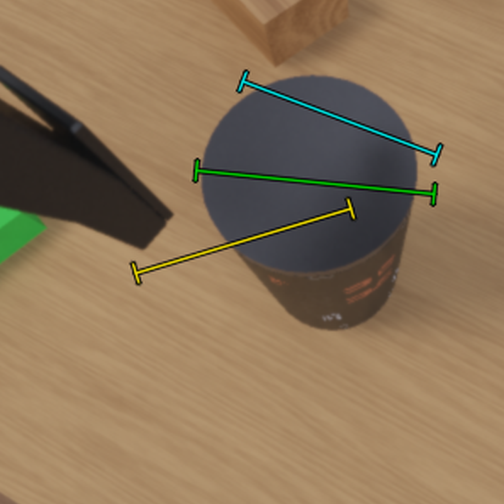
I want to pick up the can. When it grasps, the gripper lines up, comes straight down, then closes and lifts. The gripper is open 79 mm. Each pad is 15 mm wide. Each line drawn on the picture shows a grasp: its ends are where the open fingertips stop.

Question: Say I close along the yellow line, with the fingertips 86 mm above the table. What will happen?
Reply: A finger hits the can on the way in.
